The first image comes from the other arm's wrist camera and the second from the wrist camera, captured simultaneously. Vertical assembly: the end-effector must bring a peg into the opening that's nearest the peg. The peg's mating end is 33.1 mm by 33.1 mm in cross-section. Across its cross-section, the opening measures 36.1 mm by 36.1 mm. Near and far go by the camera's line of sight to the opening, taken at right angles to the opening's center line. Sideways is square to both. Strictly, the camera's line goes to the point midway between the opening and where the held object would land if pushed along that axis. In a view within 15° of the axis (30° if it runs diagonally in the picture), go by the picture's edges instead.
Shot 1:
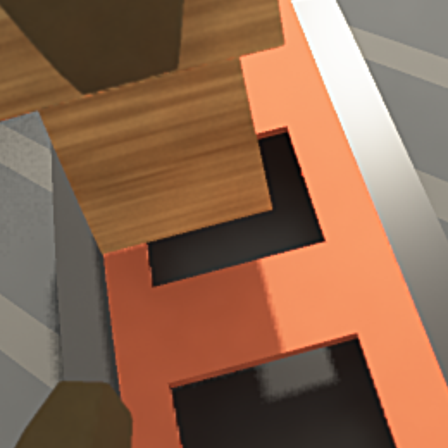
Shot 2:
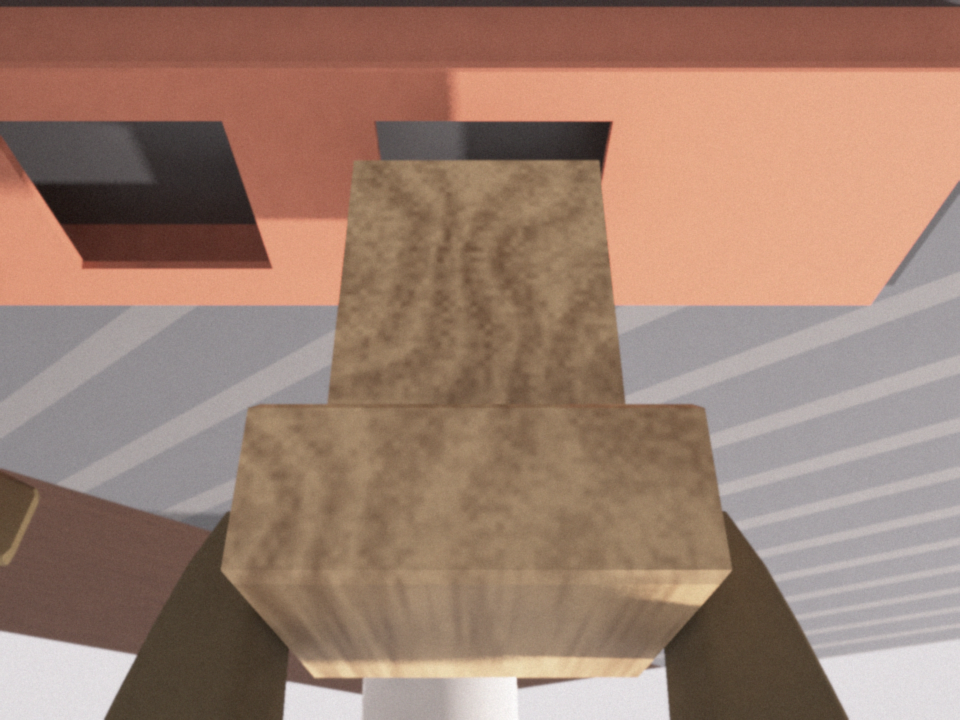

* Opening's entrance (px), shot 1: (223, 201)
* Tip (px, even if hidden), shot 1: (176, 174)
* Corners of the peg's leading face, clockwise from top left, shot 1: (96, 142), (238, 105), (268, 210), (107, 252)
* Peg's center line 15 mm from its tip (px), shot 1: (158, 118)
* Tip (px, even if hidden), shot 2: (476, 235)
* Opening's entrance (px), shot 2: (491, 203)
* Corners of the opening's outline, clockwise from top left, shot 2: (373, 120), (613, 120), (586, 269), (394, 269)
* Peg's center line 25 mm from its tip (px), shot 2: (476, 377)
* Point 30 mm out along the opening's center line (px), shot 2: (493, 353)
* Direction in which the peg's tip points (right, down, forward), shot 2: [0.00, -0.85, 0.53]
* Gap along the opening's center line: 13.6 mm
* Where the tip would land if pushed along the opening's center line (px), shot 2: (476, 170)
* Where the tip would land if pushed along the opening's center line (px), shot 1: (190, 218)
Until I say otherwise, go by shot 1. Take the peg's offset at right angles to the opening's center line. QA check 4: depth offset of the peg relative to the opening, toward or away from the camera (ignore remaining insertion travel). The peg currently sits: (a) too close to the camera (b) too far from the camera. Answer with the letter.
a
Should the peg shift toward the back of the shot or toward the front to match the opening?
Toward the back
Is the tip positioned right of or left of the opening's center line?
Left
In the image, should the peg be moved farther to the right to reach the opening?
Yes
